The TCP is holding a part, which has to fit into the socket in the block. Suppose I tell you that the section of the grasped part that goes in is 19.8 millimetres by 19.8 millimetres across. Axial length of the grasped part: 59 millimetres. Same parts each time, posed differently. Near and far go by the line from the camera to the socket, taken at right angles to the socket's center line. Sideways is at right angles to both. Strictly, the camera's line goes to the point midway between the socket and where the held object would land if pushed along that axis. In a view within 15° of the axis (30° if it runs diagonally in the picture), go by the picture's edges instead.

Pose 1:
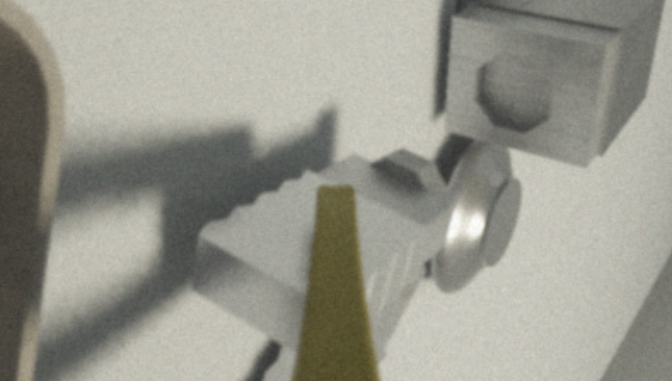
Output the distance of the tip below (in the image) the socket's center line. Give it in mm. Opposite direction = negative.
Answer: 0.6
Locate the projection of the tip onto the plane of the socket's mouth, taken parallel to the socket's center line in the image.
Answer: (501,106)
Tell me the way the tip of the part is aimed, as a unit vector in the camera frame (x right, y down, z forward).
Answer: [0.53, -0.27, 0.80]
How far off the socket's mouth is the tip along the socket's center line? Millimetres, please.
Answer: 55.4 mm

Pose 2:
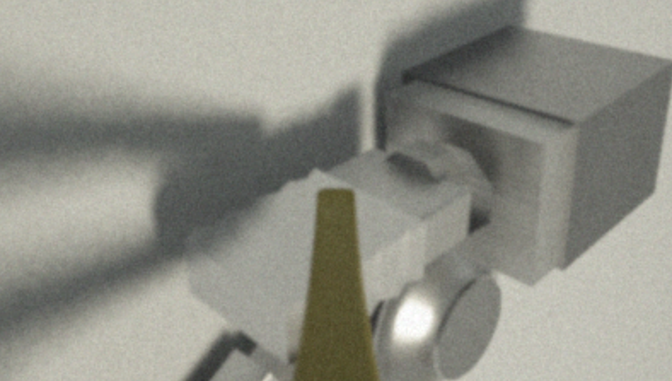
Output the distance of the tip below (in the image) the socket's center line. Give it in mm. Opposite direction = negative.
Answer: -3.5
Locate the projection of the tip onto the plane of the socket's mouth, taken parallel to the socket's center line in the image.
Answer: (452,170)
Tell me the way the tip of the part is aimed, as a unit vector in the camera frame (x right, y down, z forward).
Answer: [0.69, -0.33, 0.64]
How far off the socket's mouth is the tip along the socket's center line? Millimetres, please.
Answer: 6.9 mm

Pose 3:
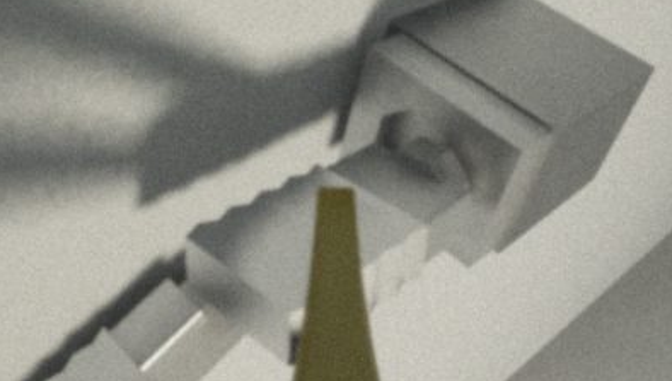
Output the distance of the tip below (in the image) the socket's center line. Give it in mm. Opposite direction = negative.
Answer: 6.5
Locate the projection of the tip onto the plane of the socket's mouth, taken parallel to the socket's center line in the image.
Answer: (436,176)
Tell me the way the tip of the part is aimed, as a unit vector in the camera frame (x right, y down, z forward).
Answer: [0.69, -0.34, 0.64]
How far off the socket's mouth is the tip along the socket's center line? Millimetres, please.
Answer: 1.3 mm

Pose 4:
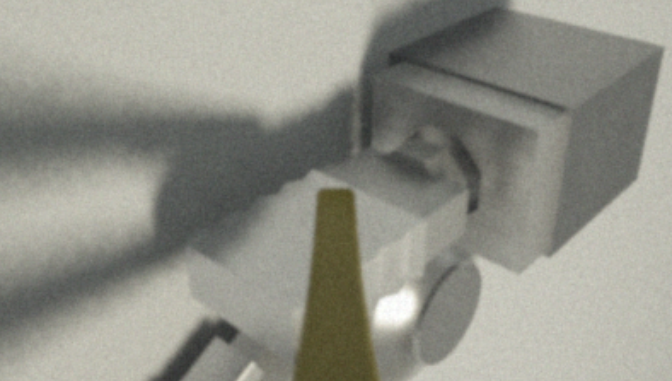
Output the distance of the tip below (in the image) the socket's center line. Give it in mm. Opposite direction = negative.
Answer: 0.0
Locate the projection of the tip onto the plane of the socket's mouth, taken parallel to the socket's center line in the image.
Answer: (438,174)
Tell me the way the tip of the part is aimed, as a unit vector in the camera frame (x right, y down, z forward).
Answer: [0.67, -0.35, 0.66]
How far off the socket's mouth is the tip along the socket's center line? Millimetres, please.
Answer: 3.2 mm

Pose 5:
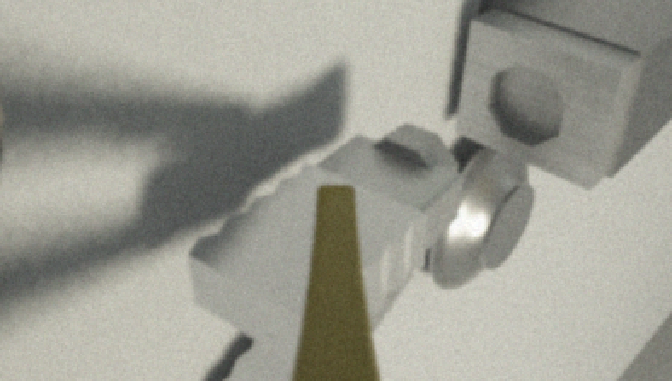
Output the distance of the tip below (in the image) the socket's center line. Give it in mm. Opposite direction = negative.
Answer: -3.1
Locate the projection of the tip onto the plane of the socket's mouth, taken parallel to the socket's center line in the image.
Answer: (527,89)
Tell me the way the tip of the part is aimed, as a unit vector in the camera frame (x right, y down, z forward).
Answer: [0.60, -0.43, 0.67]
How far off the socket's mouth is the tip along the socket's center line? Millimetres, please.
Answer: 50.6 mm

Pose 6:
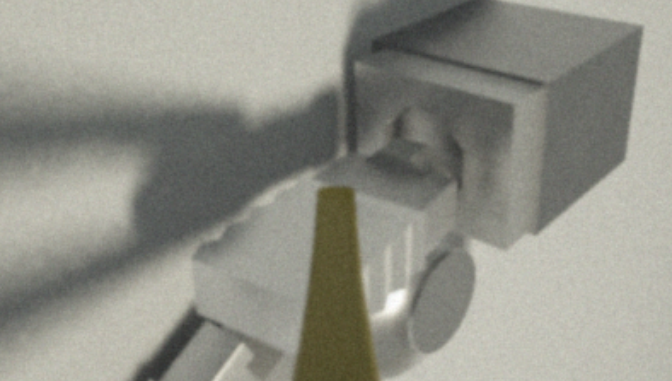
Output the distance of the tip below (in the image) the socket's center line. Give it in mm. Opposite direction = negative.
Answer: 3.3
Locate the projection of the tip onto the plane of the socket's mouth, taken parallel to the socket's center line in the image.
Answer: (424,171)
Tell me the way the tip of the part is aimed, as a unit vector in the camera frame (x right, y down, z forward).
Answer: [0.55, -0.37, 0.75]
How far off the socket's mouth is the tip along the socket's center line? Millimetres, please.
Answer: 4.4 mm

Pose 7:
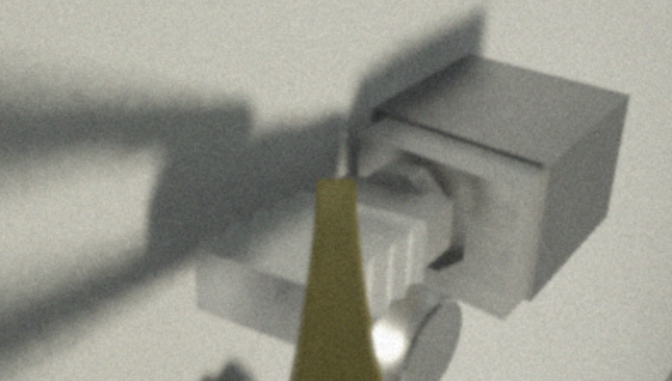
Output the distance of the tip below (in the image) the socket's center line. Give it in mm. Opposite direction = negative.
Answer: -7.0
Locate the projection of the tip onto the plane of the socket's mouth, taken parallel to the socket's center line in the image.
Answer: (416,195)
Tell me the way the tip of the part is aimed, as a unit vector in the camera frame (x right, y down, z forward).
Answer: [0.52, -0.23, 0.82]
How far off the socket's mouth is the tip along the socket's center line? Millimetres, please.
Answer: 3.9 mm

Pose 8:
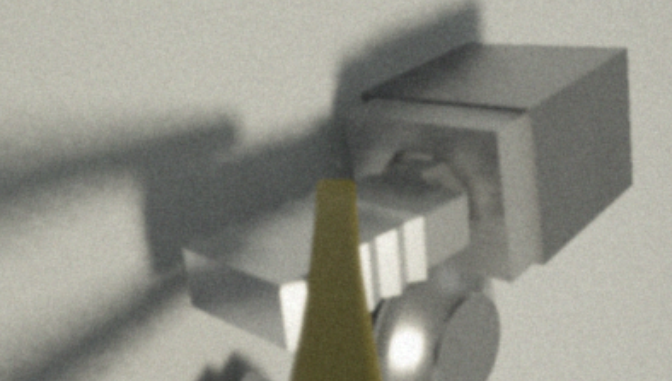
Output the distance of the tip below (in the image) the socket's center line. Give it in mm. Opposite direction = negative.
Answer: 2.5
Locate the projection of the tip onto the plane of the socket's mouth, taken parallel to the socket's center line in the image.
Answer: (437,198)
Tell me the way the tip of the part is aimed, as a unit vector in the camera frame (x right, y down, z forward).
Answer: [0.70, -0.25, 0.67]
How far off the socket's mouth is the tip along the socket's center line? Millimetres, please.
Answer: 1.2 mm
